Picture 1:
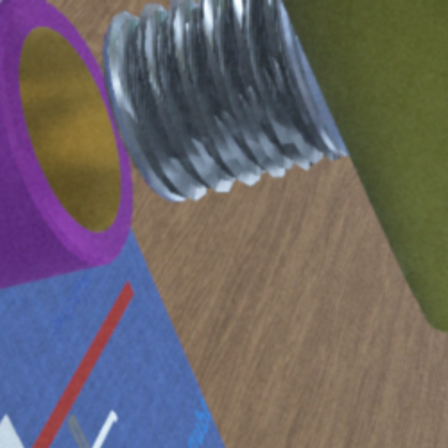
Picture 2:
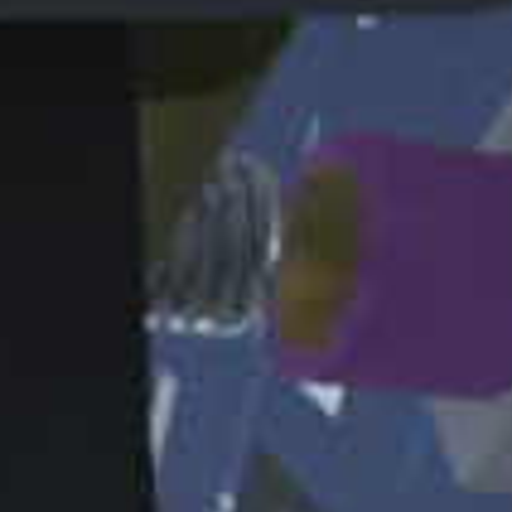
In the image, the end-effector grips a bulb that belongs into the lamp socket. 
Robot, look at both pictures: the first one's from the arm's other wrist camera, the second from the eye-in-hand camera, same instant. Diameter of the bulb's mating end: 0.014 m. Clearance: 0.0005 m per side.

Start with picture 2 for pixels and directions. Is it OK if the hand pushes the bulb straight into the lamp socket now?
Yes. It's lined up and straight, so slide it straight in.

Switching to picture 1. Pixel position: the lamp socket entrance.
[73, 130]

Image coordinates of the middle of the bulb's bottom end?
[145, 111]

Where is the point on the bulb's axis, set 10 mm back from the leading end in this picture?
[274, 74]

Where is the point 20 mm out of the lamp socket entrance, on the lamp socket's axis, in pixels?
[332, 64]

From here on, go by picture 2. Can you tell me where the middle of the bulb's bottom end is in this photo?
[248, 249]

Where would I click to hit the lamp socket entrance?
[314, 258]

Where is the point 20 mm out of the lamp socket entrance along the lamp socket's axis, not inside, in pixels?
[76, 228]

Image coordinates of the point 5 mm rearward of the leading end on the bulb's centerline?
[189, 243]

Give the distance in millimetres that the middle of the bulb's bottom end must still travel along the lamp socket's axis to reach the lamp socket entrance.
5.8 mm

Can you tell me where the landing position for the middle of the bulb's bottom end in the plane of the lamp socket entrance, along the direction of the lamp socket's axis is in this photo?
[314, 258]

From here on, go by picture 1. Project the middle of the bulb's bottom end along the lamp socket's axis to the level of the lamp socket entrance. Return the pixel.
[72, 130]

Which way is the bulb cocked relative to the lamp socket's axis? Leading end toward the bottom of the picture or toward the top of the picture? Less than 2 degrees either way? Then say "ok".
ok
